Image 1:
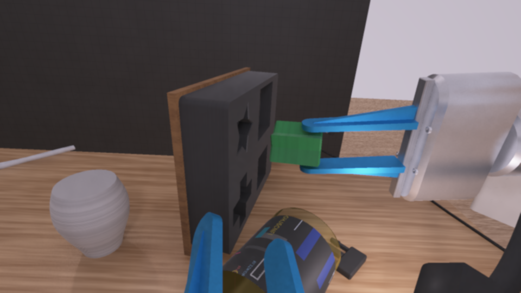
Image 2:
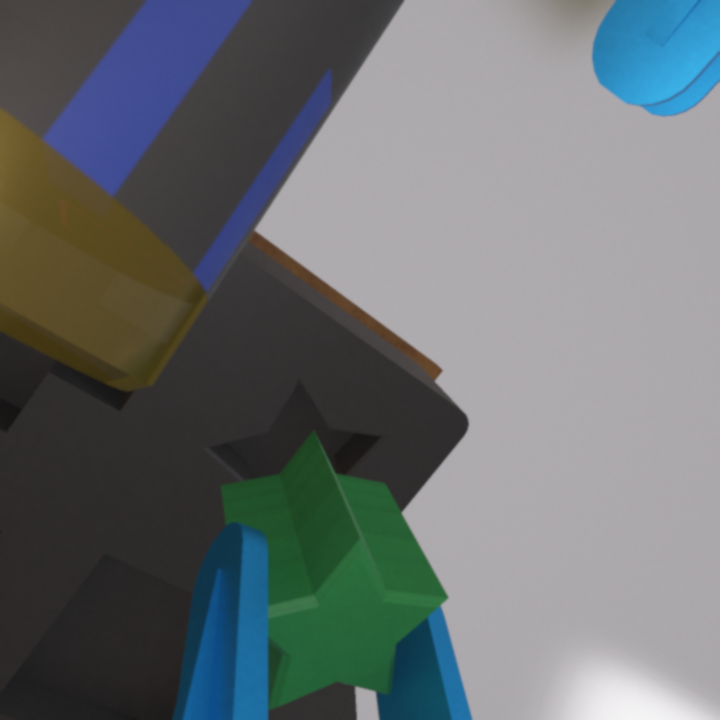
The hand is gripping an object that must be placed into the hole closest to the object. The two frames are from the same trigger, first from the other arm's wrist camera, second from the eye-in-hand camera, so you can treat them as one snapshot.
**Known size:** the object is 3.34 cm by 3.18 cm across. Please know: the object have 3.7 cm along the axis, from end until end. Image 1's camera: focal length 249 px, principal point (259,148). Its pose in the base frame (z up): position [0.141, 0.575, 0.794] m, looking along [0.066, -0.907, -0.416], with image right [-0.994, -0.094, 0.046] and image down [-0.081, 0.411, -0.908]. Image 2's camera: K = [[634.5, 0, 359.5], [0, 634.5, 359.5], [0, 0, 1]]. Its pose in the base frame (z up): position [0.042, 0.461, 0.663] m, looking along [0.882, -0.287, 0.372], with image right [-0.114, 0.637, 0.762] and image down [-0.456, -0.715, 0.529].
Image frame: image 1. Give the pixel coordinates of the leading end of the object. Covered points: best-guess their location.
(273,142)

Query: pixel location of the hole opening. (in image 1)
(244,131)

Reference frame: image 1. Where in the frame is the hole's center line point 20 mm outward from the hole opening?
(269,134)

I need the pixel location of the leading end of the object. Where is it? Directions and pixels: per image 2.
(301,504)

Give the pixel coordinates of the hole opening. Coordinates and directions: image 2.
(297,468)

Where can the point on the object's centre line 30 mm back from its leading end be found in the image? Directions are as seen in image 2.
(335,608)

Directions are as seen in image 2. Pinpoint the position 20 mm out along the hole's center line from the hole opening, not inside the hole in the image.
(310,513)

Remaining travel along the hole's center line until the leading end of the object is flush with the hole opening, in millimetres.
24.4 mm

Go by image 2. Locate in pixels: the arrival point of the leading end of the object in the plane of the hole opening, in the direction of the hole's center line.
(287,449)

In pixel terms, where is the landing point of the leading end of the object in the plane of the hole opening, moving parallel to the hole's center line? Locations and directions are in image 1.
(243,138)

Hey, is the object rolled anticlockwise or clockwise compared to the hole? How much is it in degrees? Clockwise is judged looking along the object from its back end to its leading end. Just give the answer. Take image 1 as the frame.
clockwise, 6°

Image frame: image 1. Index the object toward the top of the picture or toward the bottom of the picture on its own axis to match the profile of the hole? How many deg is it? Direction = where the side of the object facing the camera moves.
down, 6°

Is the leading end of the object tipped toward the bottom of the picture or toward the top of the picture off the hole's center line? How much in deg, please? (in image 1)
down, 3°

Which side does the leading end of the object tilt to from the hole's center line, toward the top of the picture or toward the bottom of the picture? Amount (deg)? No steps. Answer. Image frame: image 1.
down, 3°

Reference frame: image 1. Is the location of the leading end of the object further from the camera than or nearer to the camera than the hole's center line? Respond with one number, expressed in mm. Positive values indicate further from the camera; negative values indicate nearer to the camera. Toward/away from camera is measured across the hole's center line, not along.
-0.6

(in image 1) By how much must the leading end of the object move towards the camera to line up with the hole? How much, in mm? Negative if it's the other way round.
-0.6

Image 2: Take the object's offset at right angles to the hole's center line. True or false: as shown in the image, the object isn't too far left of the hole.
False

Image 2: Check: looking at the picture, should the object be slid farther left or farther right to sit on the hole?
Farther right

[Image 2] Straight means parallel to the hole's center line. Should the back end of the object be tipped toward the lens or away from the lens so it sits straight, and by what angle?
Toward the lens, 3°

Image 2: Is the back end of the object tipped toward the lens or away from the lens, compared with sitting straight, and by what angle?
Away from the lens, 3°
